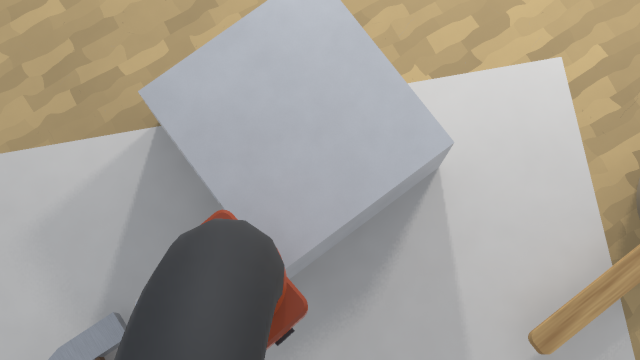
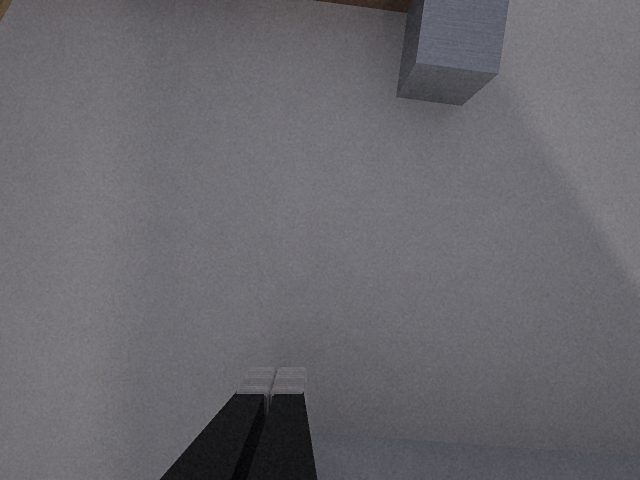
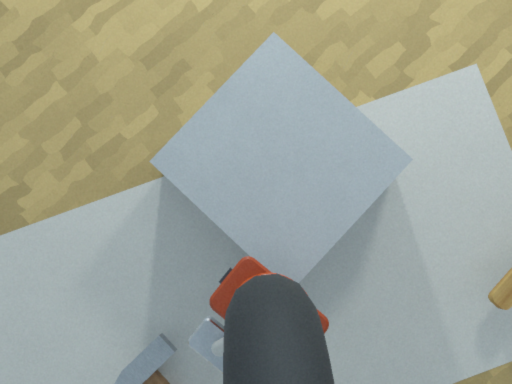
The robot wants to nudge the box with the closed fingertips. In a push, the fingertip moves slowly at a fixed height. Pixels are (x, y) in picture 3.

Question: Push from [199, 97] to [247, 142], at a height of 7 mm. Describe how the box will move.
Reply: It slides along with almost no turn.
